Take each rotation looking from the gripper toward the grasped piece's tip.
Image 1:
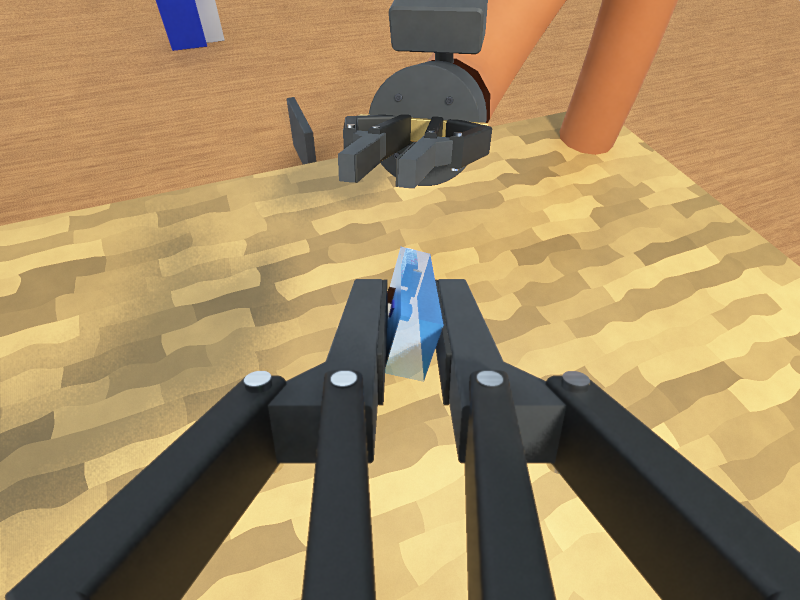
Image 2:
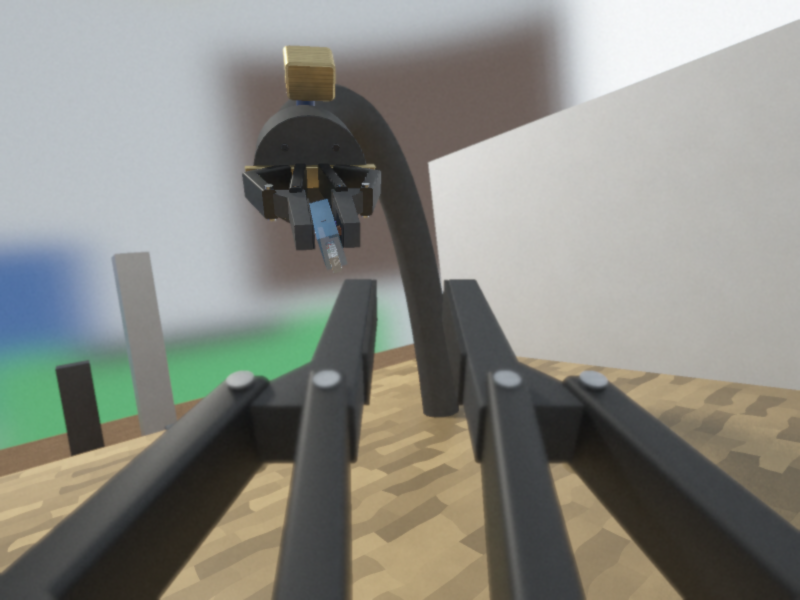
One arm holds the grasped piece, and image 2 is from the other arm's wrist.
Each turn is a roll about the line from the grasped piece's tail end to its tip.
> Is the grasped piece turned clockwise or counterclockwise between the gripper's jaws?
clockwise
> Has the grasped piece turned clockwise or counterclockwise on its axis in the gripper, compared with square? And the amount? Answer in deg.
clockwise, 15°
